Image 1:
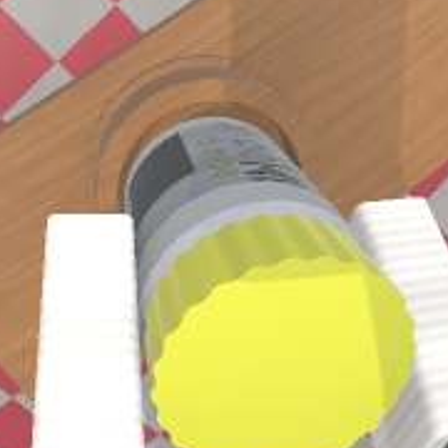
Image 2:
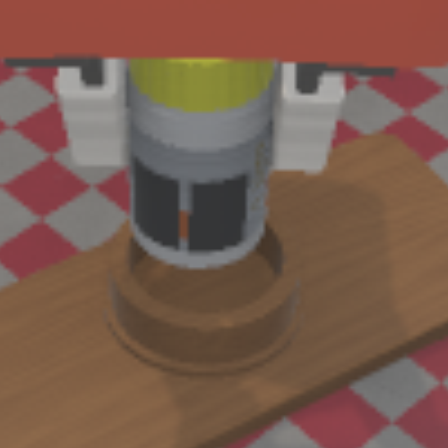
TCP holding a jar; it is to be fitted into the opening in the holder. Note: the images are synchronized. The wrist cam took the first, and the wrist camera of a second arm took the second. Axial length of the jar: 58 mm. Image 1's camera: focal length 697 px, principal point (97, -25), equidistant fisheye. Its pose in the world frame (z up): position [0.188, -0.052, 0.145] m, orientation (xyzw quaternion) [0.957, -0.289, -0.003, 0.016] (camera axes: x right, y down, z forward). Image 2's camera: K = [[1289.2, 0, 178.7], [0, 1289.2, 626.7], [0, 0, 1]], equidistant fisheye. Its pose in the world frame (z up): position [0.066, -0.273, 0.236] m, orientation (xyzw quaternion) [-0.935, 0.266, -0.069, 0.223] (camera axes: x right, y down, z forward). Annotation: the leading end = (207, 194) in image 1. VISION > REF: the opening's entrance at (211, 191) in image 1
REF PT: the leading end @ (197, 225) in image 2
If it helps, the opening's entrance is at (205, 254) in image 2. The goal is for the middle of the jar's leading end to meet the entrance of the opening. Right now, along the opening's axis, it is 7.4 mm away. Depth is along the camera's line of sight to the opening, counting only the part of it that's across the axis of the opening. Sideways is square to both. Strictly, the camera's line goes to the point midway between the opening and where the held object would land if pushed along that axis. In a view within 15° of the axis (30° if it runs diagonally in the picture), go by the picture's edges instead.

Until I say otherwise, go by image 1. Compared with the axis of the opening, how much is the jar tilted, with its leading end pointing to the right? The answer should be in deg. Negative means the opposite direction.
0
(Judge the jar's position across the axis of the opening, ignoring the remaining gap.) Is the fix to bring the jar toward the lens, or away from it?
Away from the lens, 2.7 mm.
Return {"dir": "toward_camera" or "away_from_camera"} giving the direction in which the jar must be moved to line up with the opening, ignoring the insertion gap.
{"dir": "away_from_camera"}
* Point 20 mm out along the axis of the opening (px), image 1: (231, 231)
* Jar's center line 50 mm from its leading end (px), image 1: (272, 339)
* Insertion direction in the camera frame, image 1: [0.00, -0.03, 1.00]
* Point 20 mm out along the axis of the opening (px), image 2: (207, 192)
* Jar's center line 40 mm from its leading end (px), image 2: (200, 90)
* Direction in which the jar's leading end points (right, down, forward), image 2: [-0.01, 0.45, 0.89]
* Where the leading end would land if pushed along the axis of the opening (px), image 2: (196, 248)
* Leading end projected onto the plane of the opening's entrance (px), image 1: (201, 181)
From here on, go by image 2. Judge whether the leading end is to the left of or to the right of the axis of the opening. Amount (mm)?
Left, 2.0 mm
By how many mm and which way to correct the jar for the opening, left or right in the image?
2.0 mm right
